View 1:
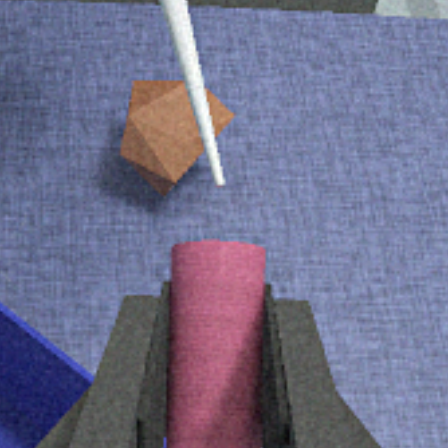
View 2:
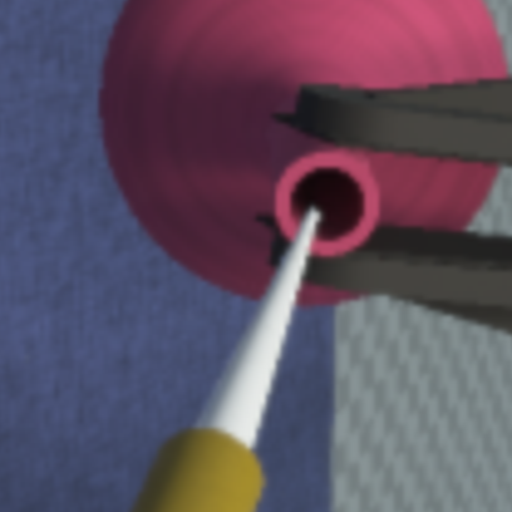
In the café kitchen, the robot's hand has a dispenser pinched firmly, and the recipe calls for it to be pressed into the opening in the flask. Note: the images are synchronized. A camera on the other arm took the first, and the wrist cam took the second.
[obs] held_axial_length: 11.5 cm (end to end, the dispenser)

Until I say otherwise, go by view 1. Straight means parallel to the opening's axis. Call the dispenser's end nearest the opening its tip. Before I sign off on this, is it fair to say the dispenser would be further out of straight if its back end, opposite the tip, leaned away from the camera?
Yes

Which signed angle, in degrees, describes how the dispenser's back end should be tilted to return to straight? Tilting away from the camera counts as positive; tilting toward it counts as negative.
-9°

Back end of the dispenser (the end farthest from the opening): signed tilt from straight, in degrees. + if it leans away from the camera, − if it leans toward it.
9°

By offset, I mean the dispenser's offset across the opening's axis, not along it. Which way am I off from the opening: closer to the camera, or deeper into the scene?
Deeper into the scene.

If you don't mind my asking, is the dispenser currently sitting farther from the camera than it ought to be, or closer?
farther

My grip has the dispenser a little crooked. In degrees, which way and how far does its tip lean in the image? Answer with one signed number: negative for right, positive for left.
-15°

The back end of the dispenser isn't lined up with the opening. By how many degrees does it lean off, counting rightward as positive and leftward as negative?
-15°

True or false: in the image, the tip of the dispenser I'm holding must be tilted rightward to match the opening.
False
